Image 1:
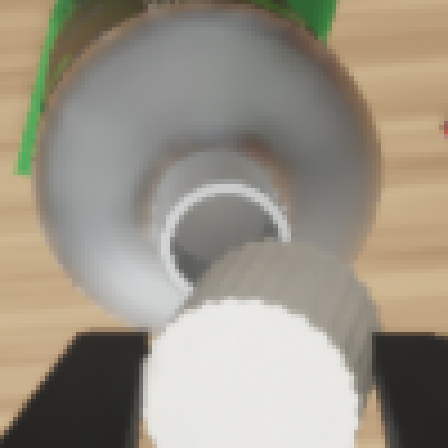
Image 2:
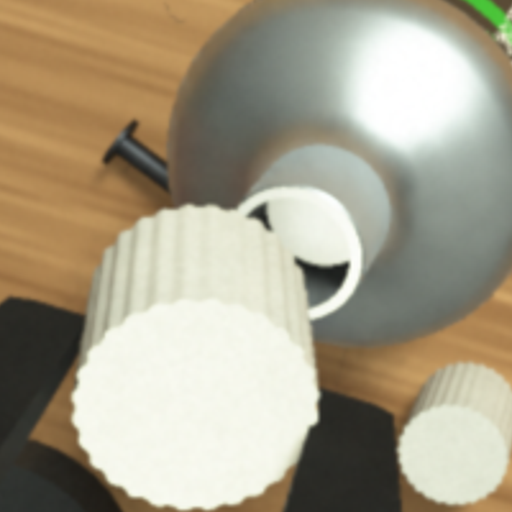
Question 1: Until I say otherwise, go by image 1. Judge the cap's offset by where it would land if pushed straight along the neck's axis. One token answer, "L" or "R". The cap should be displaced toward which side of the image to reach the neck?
L
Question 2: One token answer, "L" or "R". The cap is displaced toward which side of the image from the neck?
R
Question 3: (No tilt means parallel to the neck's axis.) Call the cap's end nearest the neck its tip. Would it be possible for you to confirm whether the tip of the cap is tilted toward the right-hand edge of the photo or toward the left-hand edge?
It is tilted toward the right-hand edge.
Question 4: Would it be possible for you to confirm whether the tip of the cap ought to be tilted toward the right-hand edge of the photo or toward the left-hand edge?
It ought to be tilted toward the left-hand edge.
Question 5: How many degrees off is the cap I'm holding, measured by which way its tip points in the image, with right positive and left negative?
16°
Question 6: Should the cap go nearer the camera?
Yes
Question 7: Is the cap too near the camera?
No
